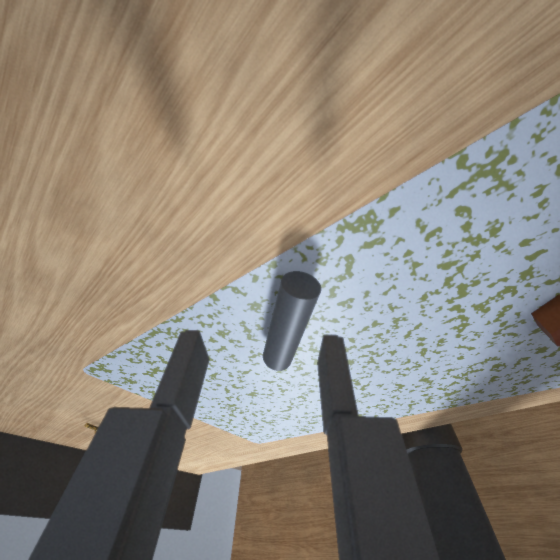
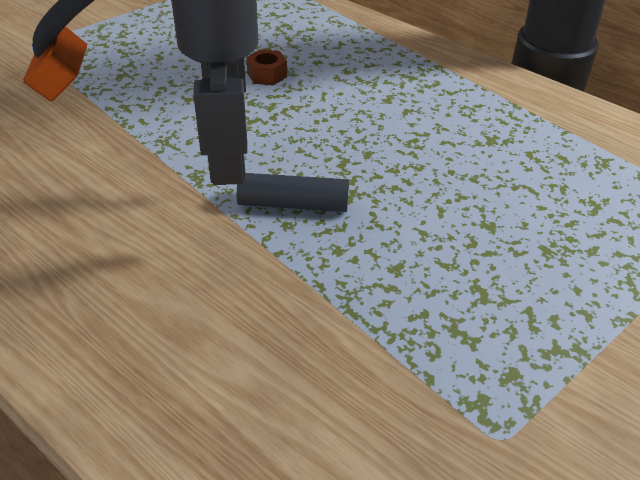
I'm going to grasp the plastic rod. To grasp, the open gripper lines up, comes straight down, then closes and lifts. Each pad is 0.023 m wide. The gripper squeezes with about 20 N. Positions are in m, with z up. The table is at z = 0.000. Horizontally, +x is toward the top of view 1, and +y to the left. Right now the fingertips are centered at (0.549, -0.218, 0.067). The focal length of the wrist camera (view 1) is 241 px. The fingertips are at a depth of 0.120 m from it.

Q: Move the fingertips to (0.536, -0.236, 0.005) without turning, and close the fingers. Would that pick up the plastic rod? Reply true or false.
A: true

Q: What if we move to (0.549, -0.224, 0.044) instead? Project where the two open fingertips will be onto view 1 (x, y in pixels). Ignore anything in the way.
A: (227, 310) and (326, 313)

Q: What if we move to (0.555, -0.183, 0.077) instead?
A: (120, 355) and (245, 359)
